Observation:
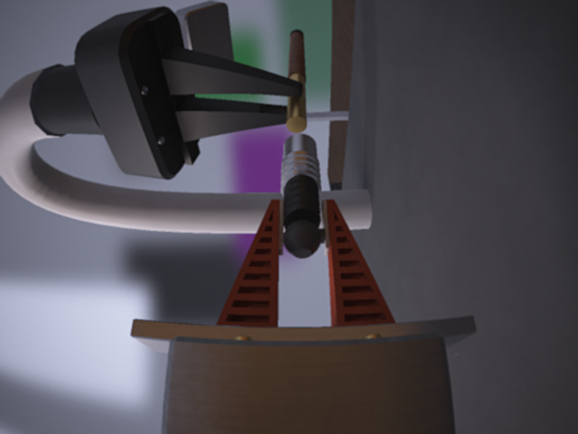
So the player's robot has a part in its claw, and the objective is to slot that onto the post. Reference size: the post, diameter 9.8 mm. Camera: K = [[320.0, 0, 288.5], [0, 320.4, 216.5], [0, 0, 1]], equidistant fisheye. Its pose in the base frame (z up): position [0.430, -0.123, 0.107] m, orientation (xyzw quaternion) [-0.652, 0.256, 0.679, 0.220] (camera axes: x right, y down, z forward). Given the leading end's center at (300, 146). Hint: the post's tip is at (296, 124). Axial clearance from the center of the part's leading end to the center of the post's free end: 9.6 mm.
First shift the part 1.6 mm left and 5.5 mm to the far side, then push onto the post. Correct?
No. That move goes the wrong way. Move the part 1.6 mm left and 5.5 mm to the near side. Then push it straight on.

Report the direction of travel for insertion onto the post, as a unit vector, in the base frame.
[0.00, 1.00, -0.06]

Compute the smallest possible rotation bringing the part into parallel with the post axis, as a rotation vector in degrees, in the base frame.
[-1, 0, 0]

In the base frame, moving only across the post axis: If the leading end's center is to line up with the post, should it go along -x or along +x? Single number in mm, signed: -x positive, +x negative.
-5.6

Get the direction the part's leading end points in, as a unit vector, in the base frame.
[0.00, 1.00, -0.04]

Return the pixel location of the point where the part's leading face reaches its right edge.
(316, 146)

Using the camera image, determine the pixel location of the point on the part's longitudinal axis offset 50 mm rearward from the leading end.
(302, 234)

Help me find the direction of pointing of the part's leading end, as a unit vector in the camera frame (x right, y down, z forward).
[0.01, -0.78, 0.63]

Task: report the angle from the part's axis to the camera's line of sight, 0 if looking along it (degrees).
38 degrees

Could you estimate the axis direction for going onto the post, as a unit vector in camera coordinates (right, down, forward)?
[0.02, -0.78, 0.63]

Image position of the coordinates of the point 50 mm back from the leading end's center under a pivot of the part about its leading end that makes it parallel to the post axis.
(300, 234)
